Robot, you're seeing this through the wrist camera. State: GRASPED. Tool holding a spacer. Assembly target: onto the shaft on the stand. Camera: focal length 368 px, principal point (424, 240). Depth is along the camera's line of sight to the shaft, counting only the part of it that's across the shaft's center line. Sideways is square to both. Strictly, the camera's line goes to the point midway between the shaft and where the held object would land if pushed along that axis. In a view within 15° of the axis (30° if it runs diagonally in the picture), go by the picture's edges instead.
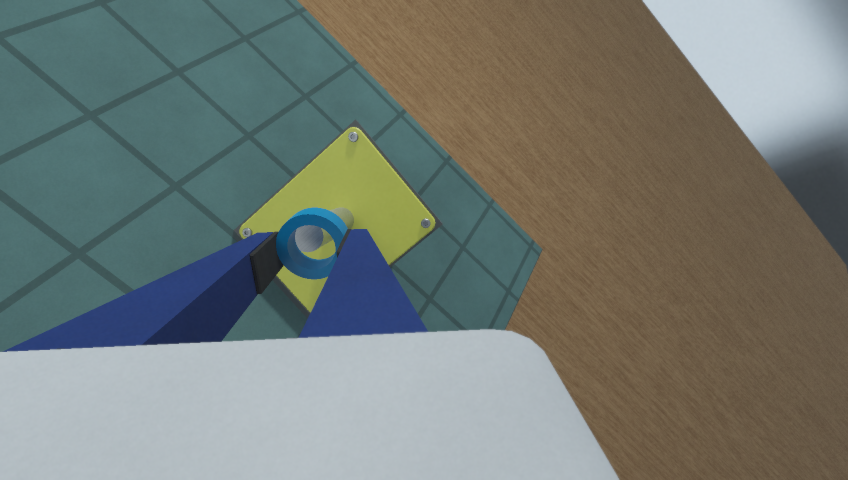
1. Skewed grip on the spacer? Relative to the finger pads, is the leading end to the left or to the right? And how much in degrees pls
0 degrees
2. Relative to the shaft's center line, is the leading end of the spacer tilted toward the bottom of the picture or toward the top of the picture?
Up
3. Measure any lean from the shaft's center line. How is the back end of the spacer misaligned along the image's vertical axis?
Tilted down
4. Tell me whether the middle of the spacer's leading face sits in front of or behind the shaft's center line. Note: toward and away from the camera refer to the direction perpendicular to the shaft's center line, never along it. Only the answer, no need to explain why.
In front
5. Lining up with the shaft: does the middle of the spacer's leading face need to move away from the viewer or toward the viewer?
Away
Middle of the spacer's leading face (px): (317, 238)
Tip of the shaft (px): (306, 235)
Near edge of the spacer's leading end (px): (346, 225)
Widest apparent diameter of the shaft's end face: 35 px
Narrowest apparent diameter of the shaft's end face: 32 px
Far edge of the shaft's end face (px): (291, 242)
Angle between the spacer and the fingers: 0 degrees
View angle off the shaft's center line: 22 degrees
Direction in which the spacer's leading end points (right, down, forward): [-0.05, -0.33, 0.94]
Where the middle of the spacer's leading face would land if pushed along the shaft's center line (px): (327, 233)
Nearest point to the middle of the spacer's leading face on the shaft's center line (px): (295, 240)
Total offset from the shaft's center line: 9.1 mm
